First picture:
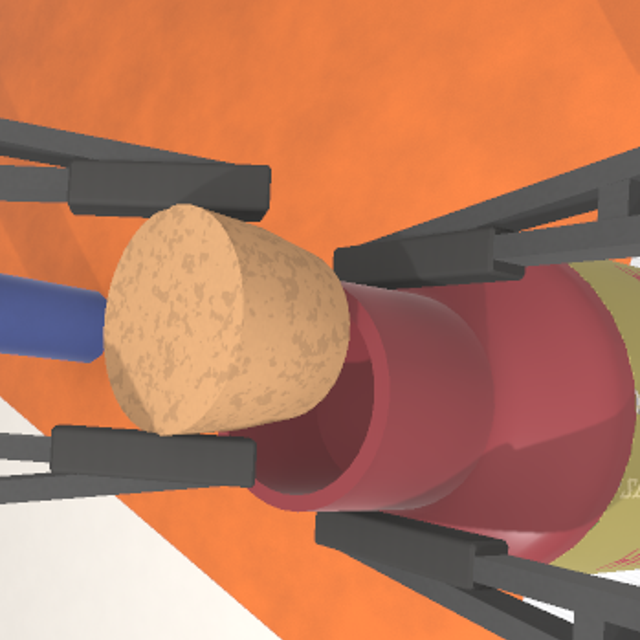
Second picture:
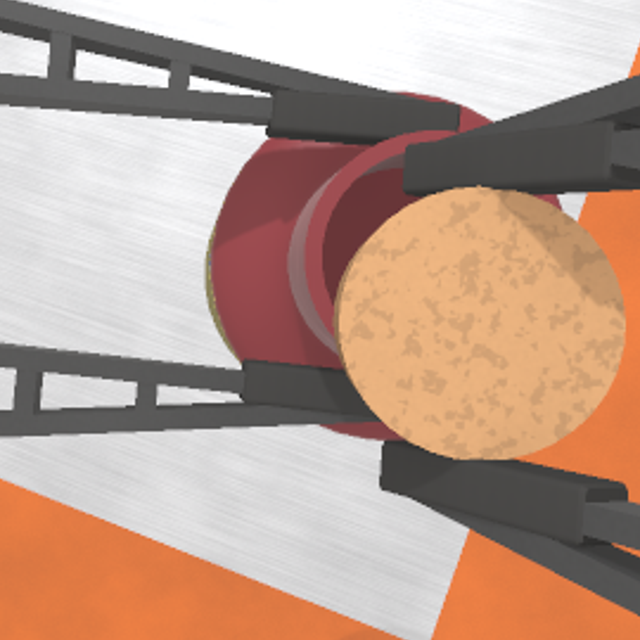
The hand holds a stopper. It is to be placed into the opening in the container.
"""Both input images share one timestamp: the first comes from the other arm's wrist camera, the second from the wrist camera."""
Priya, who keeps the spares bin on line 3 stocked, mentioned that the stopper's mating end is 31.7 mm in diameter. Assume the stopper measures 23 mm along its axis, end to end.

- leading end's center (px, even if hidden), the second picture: (433, 319)
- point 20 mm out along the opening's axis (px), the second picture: (473, 251)
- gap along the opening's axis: 2.6 mm
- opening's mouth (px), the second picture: (434, 257)
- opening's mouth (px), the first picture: (290, 392)
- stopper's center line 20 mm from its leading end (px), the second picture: (472, 323)
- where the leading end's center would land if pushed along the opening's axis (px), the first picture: (293, 335)
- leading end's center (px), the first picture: (281, 334)

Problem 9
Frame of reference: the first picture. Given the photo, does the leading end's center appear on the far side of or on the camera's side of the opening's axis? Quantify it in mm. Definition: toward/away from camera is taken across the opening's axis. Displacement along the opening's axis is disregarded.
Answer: far side, 0.6 mm

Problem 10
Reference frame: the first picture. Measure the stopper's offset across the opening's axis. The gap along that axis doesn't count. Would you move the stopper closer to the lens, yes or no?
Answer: Yes
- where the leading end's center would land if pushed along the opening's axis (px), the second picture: (429, 319)
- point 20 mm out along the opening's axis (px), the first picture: (191, 384)

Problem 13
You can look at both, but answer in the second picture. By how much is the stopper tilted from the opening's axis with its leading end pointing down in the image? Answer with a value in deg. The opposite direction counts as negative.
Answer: 0.0

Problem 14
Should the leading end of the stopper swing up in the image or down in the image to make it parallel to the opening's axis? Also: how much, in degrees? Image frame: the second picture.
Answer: 0.0°
